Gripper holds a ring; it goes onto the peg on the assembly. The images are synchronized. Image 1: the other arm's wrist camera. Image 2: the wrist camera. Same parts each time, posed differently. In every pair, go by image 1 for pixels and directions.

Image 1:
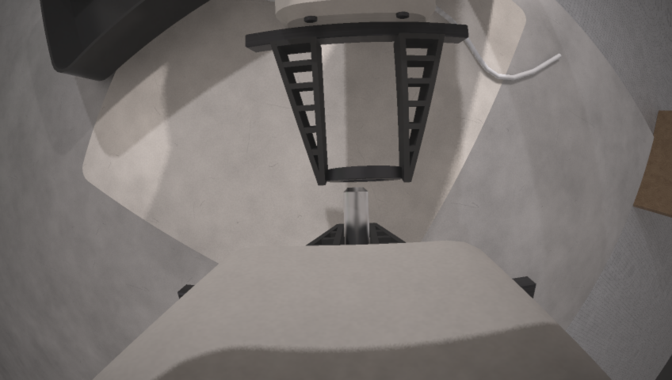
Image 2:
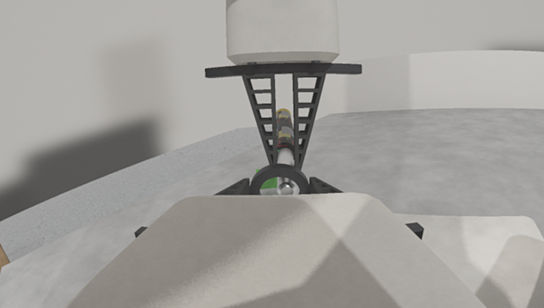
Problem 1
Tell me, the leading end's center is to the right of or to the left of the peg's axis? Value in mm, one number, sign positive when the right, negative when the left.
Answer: 4.1
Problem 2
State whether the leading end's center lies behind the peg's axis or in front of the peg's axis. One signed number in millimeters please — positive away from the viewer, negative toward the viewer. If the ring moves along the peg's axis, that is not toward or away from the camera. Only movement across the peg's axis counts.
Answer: -3.8
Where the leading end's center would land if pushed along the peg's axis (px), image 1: (364, 186)

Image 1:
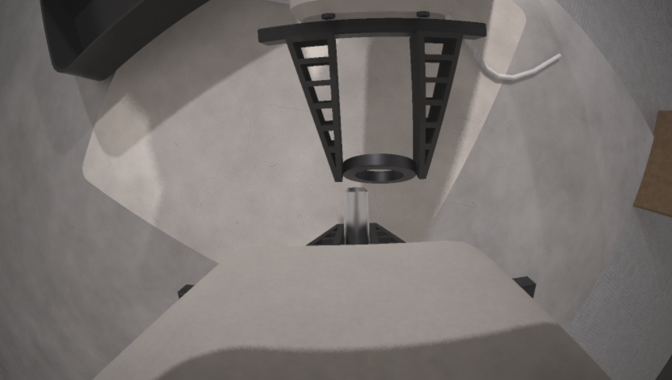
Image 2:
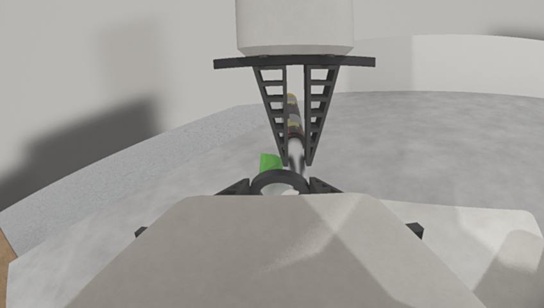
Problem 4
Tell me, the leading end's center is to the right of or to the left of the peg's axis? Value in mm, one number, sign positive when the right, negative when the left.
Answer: 10.9
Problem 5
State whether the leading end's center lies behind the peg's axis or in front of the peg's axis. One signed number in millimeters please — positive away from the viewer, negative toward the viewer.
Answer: -1.4
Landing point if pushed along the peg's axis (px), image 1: (379, 186)
